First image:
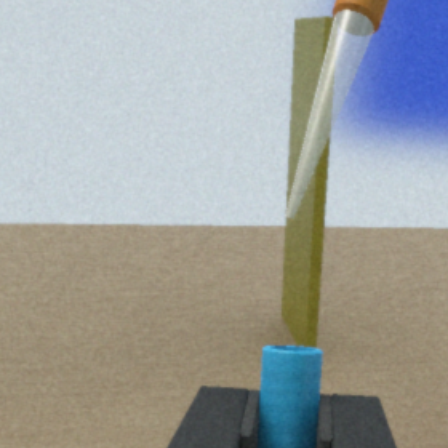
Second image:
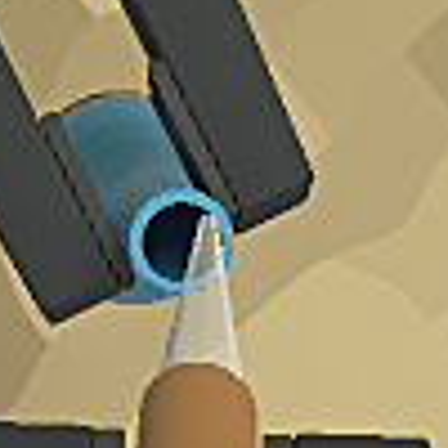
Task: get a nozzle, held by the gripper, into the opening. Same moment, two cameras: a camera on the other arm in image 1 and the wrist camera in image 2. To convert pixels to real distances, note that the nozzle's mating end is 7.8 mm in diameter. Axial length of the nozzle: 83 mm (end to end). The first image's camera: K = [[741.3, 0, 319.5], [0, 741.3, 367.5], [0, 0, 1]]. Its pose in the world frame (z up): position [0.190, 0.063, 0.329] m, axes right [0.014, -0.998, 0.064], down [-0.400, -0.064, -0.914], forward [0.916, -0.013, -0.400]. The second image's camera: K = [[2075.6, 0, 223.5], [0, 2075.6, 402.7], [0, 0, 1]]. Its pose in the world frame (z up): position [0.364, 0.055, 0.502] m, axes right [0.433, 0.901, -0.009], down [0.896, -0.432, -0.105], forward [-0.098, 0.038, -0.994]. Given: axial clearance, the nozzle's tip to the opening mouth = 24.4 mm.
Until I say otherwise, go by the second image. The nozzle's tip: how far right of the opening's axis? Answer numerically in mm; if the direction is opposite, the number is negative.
0
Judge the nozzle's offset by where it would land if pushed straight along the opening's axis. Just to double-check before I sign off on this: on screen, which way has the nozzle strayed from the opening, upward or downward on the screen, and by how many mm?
Upward, 4 mm
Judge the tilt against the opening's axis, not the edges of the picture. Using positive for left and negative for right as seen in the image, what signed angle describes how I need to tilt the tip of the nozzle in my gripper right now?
7°
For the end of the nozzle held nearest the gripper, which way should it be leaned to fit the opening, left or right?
right
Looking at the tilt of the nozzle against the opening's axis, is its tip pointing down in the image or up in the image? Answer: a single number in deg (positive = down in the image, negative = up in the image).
-18
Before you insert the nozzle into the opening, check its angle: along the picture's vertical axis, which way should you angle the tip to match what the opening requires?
Down
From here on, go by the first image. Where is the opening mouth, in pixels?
(292, 348)
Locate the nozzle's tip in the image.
(289, 218)
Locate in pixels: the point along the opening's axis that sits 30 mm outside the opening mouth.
(302, 190)
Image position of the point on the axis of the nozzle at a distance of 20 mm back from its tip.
(322, 120)
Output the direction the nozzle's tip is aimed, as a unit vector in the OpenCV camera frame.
[-0.30, 0.95, -0.12]
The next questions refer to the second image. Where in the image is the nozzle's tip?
(208, 221)
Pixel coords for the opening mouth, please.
(181, 242)
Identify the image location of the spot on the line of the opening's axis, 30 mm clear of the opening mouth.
(211, 267)
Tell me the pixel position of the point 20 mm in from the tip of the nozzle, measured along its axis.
(204, 305)
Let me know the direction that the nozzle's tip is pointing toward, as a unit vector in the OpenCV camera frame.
[0.01, -0.46, 0.89]
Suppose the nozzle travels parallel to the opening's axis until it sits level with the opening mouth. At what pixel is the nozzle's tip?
(184, 205)
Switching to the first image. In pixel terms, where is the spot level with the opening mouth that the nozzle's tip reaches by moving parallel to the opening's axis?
(281, 349)
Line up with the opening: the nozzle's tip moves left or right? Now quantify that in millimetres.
2 mm right
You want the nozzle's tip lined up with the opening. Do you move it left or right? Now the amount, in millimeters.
2 mm right
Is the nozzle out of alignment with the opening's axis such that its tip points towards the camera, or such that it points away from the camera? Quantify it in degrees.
13° towards
